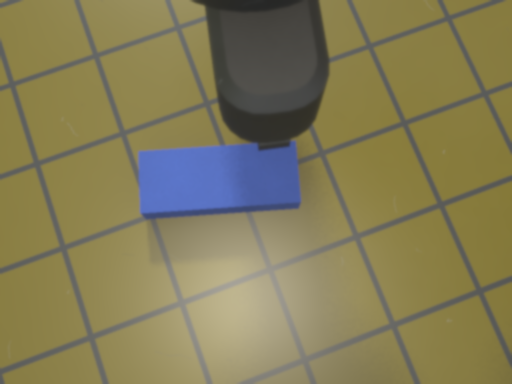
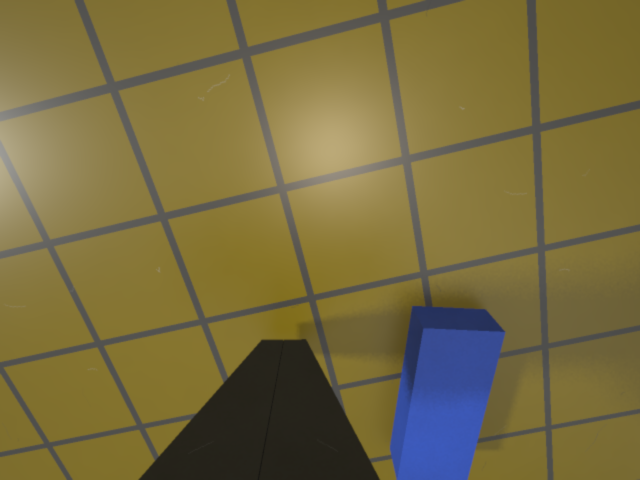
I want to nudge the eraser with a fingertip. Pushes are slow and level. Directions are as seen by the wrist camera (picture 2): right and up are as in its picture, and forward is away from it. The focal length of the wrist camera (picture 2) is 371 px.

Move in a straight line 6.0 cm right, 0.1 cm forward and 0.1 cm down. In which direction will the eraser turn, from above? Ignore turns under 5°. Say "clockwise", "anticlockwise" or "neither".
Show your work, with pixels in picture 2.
The push goes from (284, 353) to (480, 354).
In picture 2, it goes mostly right.
The center of mass is at (440, 397).
The push's line passes above the center of mass.
Pushing right, above the center of mass, turns it clockwise.
Answer: clockwise

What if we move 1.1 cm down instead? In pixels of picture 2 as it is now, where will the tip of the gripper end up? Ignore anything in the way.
(284, 388)
